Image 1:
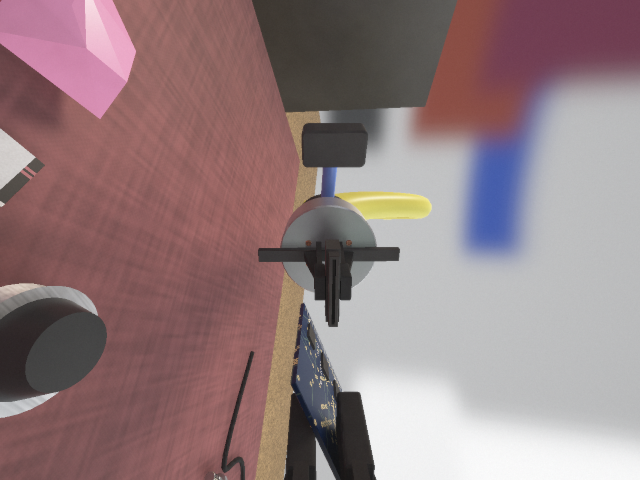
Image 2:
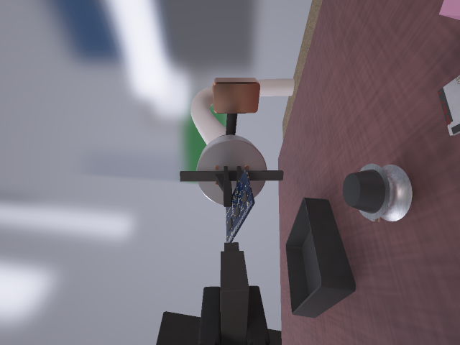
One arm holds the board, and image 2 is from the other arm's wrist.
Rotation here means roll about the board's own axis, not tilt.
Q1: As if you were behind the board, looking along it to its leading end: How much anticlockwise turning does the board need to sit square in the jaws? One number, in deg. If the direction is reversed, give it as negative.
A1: -21

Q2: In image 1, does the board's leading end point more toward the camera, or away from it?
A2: away
